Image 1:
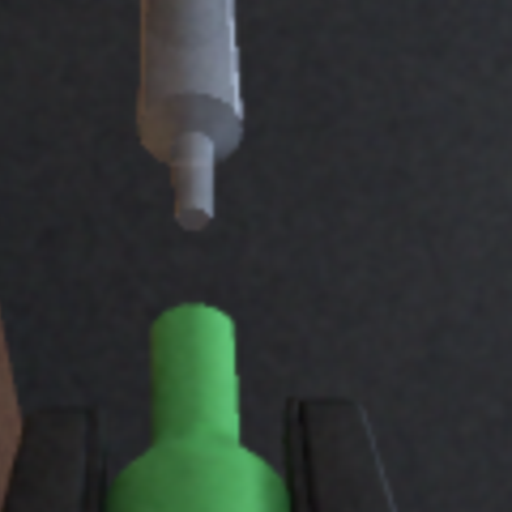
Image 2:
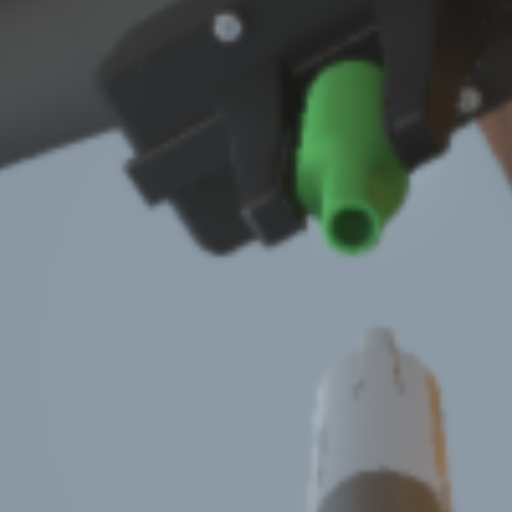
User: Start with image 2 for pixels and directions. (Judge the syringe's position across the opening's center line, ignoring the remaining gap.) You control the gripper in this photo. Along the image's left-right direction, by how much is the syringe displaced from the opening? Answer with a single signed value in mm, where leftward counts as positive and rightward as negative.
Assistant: -3.5 mm
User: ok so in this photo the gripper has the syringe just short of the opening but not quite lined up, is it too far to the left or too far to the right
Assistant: too far to the right
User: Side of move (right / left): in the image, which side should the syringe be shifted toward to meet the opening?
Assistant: Left
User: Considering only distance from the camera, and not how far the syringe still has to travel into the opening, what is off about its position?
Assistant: It is too far from the camera
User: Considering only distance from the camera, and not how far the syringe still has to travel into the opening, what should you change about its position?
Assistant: Move it closer to the camera
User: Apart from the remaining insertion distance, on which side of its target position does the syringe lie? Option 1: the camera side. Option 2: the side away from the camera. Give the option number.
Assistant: 2
